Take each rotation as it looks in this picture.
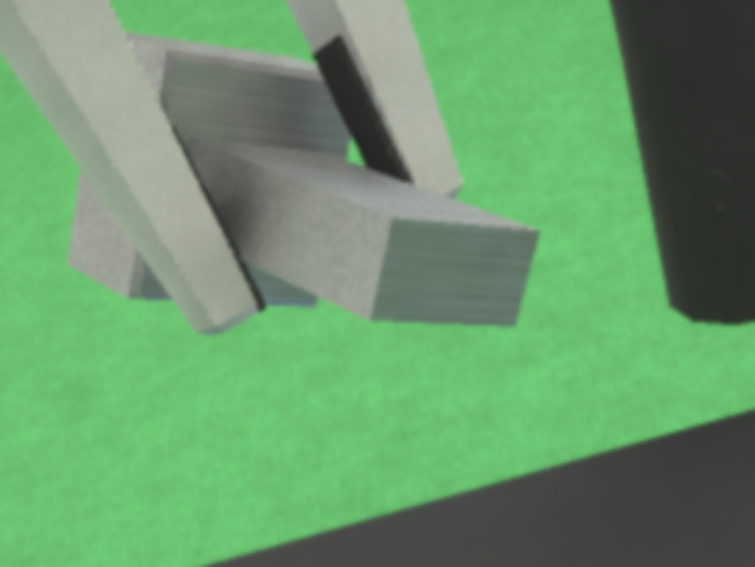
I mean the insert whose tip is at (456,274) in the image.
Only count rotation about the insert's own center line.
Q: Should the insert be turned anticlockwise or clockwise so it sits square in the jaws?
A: anticlockwise

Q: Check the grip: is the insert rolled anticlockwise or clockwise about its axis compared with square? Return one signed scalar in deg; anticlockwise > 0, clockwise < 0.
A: -32
